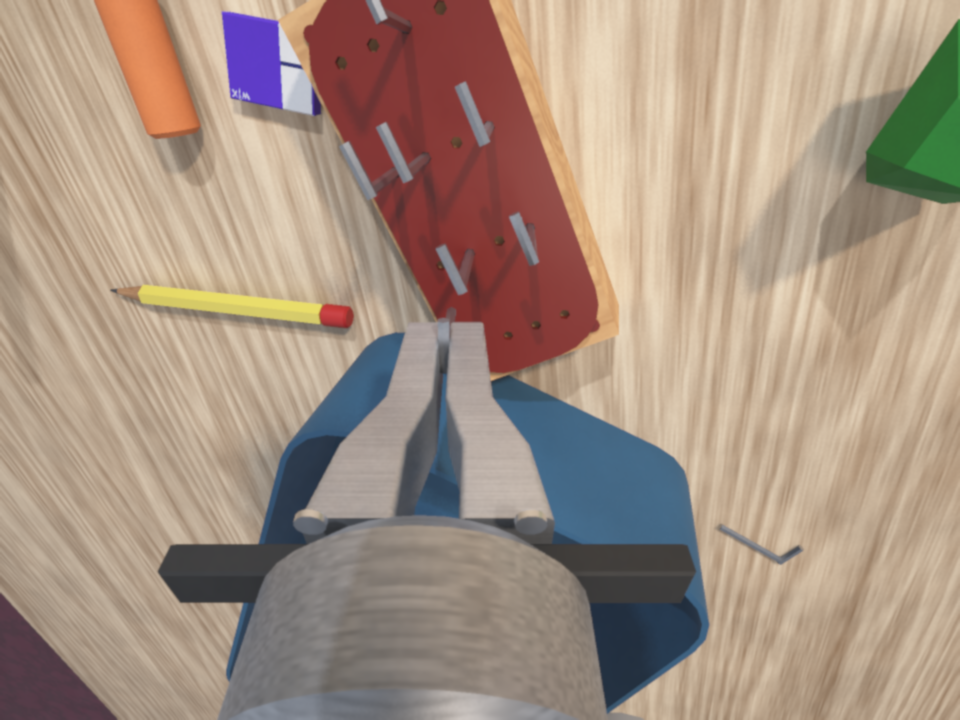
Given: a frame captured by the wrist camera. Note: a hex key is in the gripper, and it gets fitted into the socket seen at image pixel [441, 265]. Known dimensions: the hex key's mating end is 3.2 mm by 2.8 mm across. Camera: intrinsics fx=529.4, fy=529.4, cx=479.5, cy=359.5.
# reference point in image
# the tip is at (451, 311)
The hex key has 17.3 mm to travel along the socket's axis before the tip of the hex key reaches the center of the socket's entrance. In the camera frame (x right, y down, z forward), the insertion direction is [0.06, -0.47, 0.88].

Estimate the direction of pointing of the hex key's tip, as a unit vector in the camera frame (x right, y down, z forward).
[0.00, -0.47, 0.88]

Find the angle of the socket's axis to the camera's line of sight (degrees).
19°

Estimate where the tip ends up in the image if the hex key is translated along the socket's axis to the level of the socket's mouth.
(457, 292)

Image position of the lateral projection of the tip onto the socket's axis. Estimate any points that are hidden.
(434, 282)

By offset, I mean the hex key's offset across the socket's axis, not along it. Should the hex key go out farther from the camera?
No

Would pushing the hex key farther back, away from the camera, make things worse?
Yes
